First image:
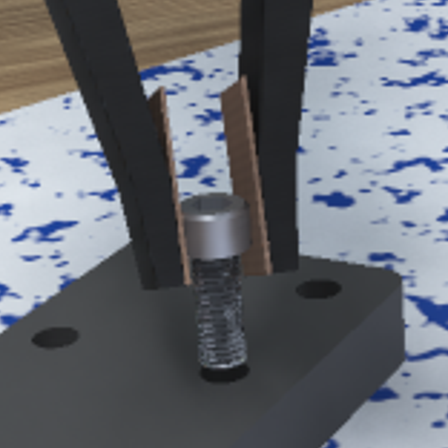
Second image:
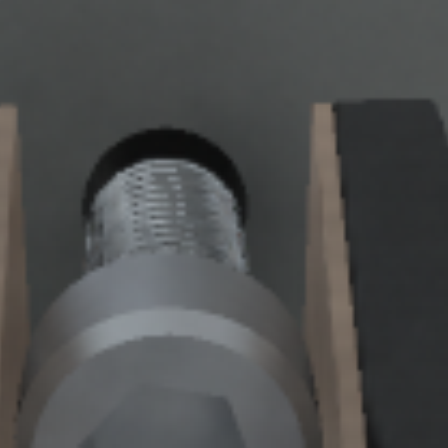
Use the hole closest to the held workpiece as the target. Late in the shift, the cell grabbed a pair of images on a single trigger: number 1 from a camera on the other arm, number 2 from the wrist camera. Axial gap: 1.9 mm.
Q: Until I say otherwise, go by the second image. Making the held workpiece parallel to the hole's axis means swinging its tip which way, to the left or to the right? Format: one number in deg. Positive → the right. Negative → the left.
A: -1
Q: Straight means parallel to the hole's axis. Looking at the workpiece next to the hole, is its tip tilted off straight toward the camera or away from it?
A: Its tip is tilted off toward the camera.
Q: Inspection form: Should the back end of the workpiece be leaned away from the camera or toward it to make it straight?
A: The back end should be leaned 2° toward the camera.
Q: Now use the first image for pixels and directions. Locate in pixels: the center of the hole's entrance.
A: (224, 371)
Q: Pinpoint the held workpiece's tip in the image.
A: (222, 359)
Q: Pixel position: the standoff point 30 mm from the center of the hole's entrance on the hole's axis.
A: (210, 206)
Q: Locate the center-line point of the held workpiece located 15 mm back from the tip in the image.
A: (216, 277)
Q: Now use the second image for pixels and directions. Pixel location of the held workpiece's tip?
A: (165, 229)
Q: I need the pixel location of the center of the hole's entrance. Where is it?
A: (164, 207)
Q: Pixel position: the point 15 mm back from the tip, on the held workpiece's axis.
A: (166, 340)
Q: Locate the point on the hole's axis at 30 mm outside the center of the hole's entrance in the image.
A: (179, 421)
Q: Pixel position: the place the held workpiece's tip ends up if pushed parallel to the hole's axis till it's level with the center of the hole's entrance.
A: (164, 219)
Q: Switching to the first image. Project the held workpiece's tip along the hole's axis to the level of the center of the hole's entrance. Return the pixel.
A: (223, 369)
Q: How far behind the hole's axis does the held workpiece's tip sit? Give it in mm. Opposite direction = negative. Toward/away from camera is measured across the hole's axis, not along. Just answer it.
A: +0.6
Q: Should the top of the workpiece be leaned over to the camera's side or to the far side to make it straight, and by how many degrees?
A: To the camera's side, 3 degrees.
